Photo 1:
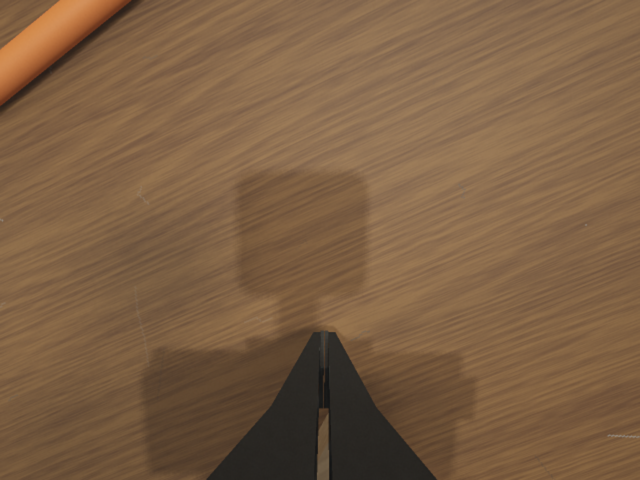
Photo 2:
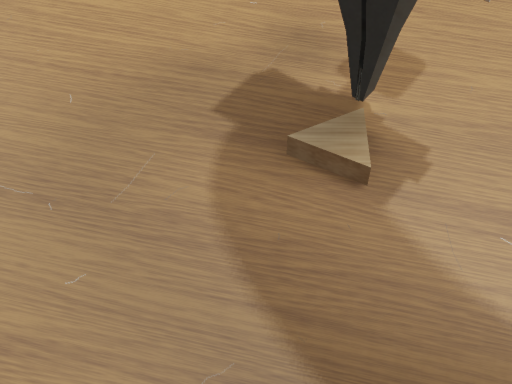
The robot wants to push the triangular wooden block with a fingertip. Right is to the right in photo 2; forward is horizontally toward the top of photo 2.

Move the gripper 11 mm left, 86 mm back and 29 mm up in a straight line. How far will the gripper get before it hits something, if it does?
About 12 mm
